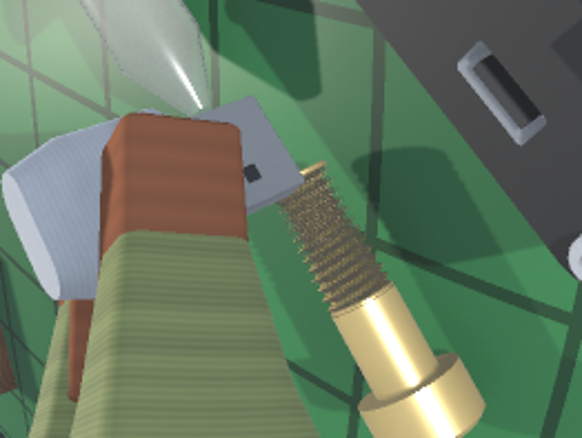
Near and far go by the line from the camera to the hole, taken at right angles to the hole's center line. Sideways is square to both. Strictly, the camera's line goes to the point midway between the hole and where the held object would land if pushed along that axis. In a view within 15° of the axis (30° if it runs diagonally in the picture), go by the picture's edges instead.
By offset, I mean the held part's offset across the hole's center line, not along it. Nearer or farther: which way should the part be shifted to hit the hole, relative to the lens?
Nearer

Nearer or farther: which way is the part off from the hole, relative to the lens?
Farther

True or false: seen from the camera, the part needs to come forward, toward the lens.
True

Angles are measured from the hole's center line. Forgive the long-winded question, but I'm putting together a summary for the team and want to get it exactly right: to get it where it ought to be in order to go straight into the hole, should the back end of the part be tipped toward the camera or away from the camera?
Toward

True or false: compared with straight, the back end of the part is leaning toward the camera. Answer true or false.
false
